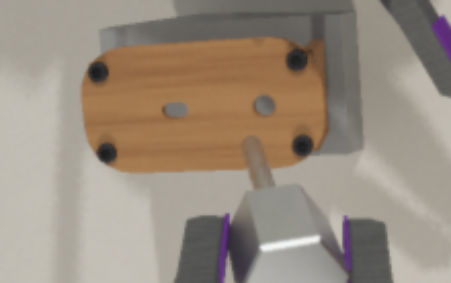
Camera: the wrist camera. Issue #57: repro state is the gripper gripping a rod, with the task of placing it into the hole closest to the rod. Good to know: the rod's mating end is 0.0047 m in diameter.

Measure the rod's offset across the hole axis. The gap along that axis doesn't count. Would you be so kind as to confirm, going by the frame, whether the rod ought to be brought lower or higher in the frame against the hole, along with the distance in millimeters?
Higher, 6.5 mm

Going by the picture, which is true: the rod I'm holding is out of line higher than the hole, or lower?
lower

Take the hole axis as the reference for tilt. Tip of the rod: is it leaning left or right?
Left.

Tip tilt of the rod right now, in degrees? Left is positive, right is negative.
+18°

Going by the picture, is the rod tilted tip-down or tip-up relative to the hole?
tip-up

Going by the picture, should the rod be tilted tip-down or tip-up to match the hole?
tip-down

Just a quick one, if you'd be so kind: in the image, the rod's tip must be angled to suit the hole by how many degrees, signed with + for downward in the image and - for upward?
+11°
